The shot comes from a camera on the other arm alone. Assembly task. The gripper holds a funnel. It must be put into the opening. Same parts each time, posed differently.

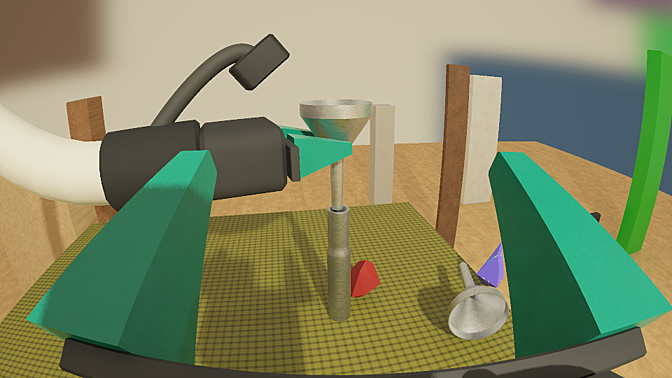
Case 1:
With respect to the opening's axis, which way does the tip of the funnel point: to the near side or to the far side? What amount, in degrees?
0 deg
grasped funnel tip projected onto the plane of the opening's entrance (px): (337, 208)

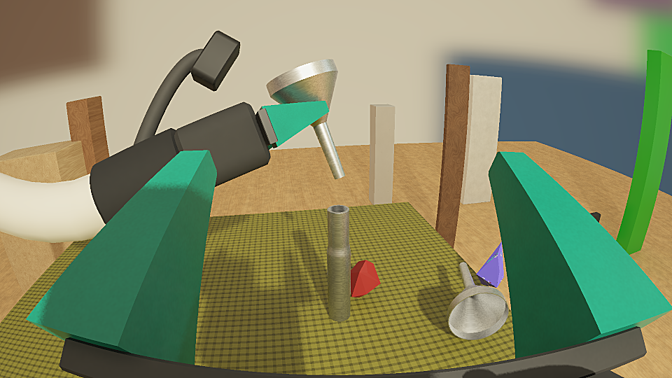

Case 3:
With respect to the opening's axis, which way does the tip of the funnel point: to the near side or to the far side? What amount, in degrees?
near side, 8 deg
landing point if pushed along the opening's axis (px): (340, 211)

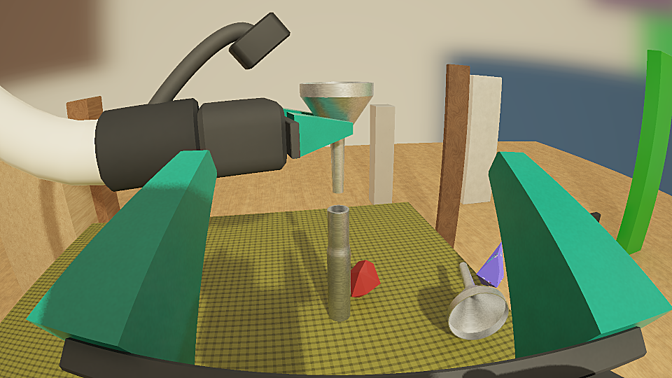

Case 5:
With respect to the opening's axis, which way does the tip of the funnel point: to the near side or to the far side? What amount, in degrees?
0 deg
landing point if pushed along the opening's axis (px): (338, 208)

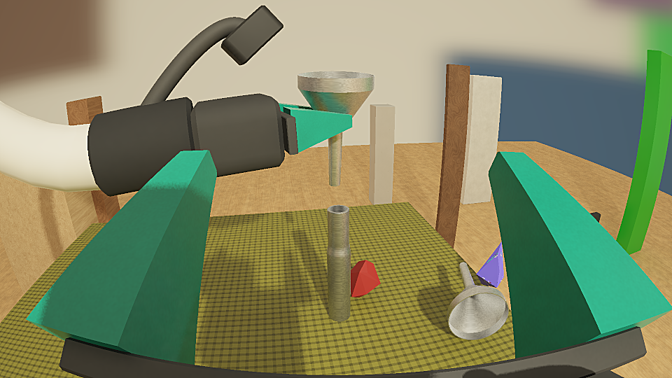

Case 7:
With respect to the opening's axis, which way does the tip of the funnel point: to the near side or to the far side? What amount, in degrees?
far side, 5 deg
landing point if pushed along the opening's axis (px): (335, 209)

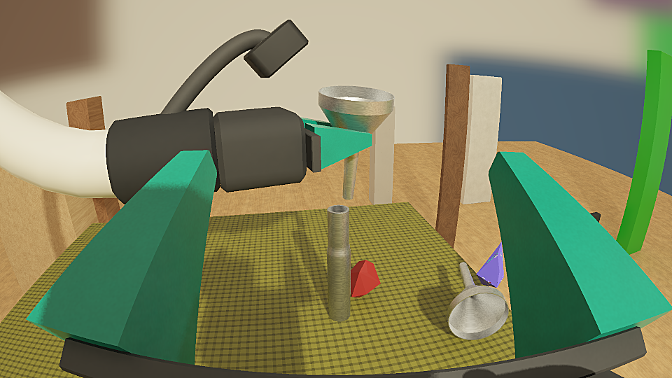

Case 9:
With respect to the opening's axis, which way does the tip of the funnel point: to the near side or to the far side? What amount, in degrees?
far side, 8 deg
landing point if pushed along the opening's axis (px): (347, 207)

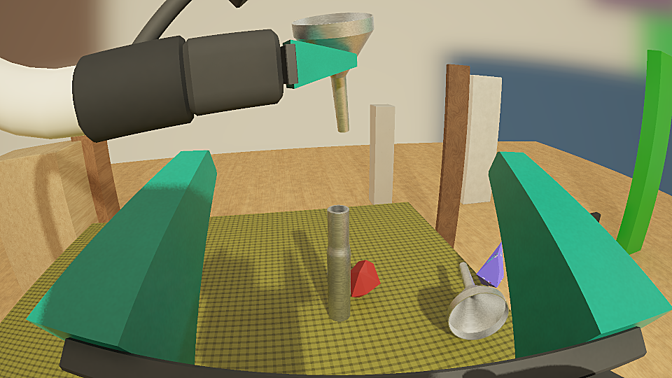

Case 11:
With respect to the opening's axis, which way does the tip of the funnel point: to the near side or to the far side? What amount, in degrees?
far side, 16 deg
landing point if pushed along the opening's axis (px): (344, 207)

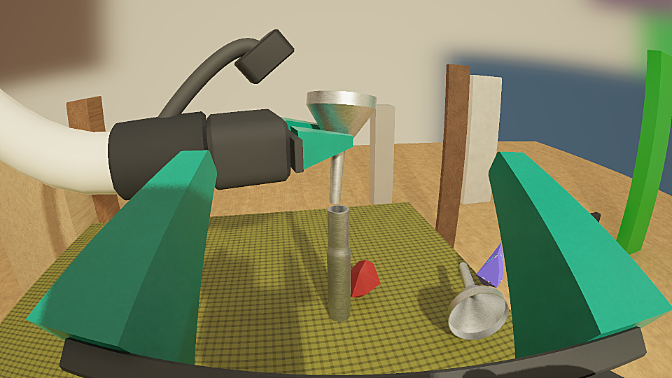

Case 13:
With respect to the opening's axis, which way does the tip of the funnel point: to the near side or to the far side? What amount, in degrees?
near side, 10 deg
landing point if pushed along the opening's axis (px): (334, 209)
